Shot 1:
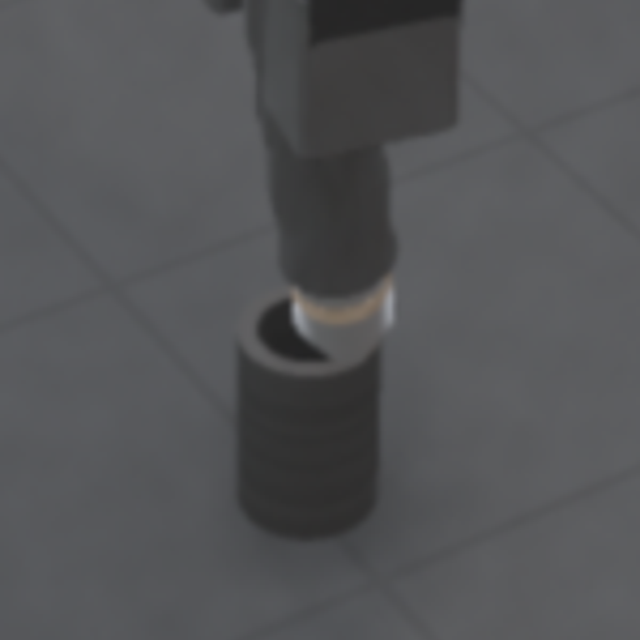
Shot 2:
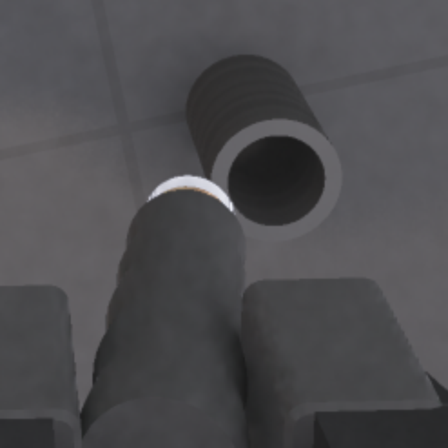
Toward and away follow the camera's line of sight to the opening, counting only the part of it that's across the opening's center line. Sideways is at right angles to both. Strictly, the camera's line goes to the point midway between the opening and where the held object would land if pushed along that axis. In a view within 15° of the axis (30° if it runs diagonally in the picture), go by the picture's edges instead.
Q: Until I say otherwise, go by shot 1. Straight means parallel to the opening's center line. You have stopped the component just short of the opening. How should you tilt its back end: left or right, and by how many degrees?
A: Right, 5.3°
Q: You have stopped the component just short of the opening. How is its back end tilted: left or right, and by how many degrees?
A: Left, 5.3°
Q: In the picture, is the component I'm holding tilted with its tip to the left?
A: No
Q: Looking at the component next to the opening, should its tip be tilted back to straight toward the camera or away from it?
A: Its tip should be tilted back toward the camera.
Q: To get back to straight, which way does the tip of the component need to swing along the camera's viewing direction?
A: Toward the camera
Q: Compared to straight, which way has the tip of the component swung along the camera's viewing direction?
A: Away from the camera
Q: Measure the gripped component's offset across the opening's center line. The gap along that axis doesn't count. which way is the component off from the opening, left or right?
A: right
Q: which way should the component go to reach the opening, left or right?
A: left
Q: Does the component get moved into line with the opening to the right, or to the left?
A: left
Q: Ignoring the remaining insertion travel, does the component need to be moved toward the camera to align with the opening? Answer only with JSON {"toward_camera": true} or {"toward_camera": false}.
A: {"toward_camera": false}
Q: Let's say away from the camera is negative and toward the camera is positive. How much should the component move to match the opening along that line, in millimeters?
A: -9.5 mm
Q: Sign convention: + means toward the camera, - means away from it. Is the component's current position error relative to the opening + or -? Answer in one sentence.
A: The error is +.
